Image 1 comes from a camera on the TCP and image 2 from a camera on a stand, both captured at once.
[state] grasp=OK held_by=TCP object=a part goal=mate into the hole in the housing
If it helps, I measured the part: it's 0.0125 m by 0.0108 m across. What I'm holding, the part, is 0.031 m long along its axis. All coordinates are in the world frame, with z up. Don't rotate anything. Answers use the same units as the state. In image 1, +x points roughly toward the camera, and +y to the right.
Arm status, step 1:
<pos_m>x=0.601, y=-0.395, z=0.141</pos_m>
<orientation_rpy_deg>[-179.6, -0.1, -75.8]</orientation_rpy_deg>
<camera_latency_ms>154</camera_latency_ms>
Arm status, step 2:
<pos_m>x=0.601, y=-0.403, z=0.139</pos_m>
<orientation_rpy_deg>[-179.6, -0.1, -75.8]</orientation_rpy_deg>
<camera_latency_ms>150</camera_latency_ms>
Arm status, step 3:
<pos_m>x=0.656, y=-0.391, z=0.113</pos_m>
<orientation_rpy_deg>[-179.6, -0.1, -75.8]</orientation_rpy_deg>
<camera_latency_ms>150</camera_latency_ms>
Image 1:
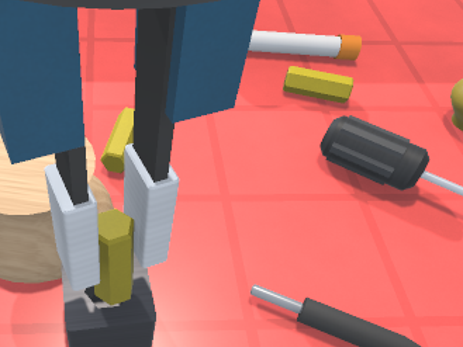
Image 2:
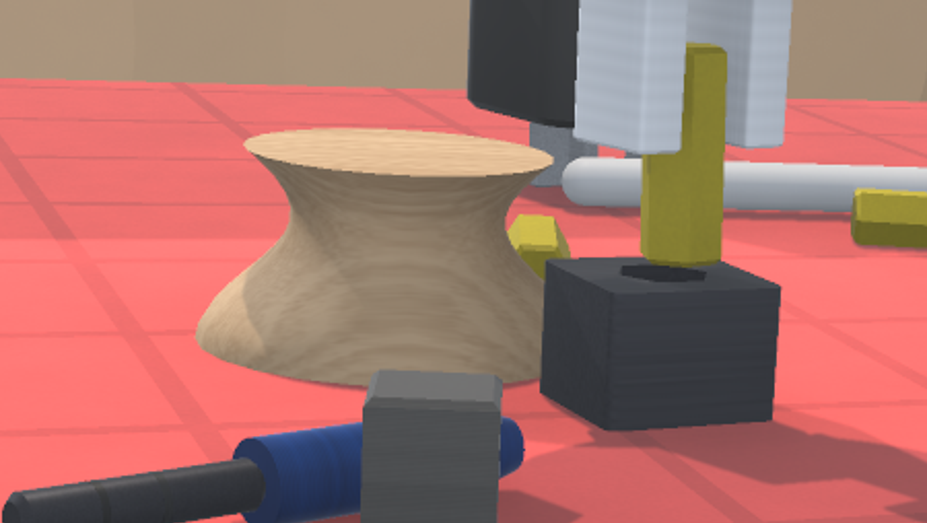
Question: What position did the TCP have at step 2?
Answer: x=0.601, y=-0.403, z=0.139
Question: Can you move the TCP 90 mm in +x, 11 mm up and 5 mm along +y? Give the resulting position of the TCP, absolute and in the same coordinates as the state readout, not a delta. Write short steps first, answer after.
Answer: Now at x=0.656, y=-0.391, z=0.113
Move by x=0.090, y=0.005, z=0.011
x: 0.656 + 0.090 = 0.746
y: -0.391 + 0.005 = -0.386
z: 0.113 + 0.011 = 0.124
=> x=0.746, y=-0.386, z=0.124
